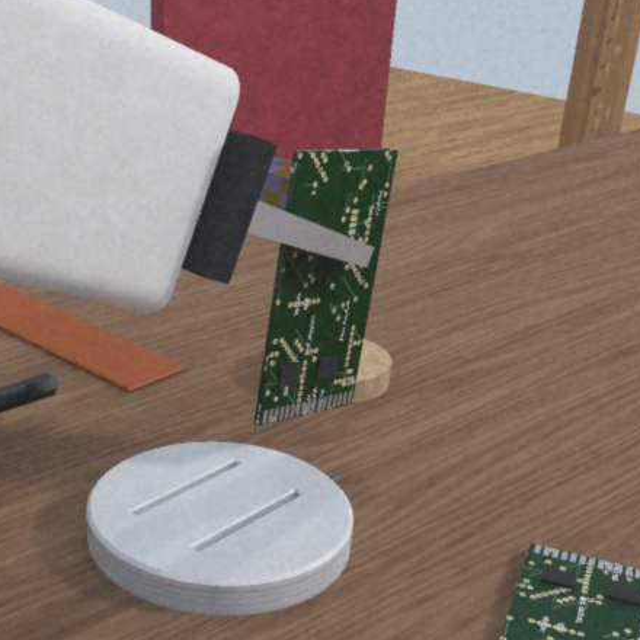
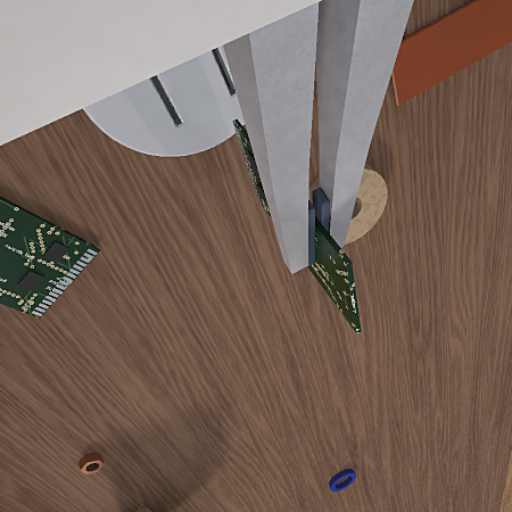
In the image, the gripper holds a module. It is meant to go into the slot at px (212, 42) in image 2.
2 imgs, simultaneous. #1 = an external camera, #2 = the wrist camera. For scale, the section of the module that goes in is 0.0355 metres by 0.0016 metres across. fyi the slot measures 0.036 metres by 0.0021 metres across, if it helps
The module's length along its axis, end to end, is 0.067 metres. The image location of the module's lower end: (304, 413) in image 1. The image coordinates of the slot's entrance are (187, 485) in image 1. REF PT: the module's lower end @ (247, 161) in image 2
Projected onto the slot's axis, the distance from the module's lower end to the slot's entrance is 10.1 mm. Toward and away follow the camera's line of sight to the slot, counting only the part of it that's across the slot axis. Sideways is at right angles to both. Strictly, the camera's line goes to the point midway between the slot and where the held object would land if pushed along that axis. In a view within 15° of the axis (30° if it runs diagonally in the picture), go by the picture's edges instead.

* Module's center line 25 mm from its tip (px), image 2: (282, 207)
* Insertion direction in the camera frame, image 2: [-0.46, -0.63, 0.63]
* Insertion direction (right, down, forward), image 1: [-0.01, 0.89, 0.47]
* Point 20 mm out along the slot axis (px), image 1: (189, 413)
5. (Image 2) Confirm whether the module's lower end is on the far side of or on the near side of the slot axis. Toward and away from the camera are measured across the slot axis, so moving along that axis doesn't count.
Far side
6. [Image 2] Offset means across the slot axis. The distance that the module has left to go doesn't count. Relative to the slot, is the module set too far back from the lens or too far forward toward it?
Too far back from the lens, 32.3 mm.
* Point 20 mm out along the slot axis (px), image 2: (237, 67)
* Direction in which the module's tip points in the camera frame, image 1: [-0.10, 0.92, 0.37]
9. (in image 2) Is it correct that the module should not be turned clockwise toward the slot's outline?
Yes
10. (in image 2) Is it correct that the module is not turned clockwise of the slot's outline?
No
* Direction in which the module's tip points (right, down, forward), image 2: [-0.50, -0.70, 0.52]
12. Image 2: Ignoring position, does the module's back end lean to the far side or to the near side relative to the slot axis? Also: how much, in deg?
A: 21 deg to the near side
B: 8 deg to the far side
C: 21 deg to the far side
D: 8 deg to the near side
B
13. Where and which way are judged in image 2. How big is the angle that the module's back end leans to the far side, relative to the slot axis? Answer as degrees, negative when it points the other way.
+8
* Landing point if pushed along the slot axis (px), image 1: (301, 448)
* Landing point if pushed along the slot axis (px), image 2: (236, 148)
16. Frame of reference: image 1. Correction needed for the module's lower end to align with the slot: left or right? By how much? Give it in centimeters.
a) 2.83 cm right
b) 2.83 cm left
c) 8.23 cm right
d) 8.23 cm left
b
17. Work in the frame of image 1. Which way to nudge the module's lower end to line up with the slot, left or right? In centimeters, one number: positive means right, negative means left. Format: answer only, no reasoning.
-2.83
